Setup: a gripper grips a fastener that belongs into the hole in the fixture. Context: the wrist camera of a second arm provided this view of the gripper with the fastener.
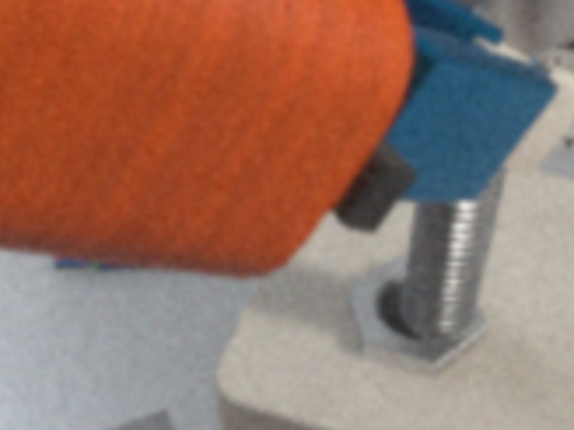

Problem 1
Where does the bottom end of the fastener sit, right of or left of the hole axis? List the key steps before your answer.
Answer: Tip at (437, 313), hole at (417, 305)
Gap along the axis ≈ 0.4 mm
Pushed straight in, it lands at (437, 314)
Its miss has a component of 20.9 px right
Scale that way ≈ 3.76 px/mm
Offset = 20.9 / 3.76 = 5.6 mm
=> Right

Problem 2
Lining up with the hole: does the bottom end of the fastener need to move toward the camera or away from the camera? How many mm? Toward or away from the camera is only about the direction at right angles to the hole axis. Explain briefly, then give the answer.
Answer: Tip at (437, 313), hole at (417, 305)
Gap along the axis ≈ 0.4 mm
Pushed straight in, it lands at (437, 314)
Its miss has a component of 4.7 px toward the camera
Scale that way ≈ 2.87 px/mm
Offset = 4.7 / 2.87 = 1.6 mm
=> 1.6 mm away

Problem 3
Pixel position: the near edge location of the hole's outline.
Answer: (411, 335)

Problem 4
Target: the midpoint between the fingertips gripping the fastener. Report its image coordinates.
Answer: (500, 80)

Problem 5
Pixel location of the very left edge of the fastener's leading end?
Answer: (403, 307)

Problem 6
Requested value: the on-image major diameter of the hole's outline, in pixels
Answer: 77

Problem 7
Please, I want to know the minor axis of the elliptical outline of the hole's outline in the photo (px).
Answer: 59

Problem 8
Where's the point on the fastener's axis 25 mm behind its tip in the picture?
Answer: (448, 252)

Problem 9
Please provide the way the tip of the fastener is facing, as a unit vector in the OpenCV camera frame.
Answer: [0.00, 0.69, 0.73]

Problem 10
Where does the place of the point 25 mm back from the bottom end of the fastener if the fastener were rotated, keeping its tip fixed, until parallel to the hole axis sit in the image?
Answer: (448, 250)
